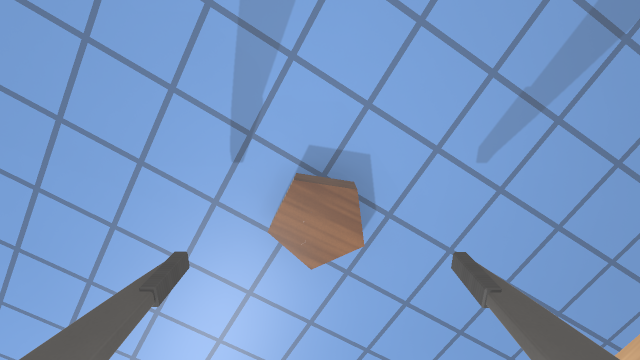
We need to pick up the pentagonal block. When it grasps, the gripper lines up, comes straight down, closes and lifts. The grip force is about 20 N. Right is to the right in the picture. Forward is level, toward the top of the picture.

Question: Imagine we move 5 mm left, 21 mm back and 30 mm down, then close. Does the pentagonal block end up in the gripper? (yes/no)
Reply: no

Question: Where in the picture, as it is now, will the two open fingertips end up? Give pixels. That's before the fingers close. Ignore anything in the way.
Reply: [210, 262] and [411, 263]

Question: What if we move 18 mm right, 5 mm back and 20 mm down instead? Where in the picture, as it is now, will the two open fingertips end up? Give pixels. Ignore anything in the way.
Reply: [246, 245] and [468, 245]
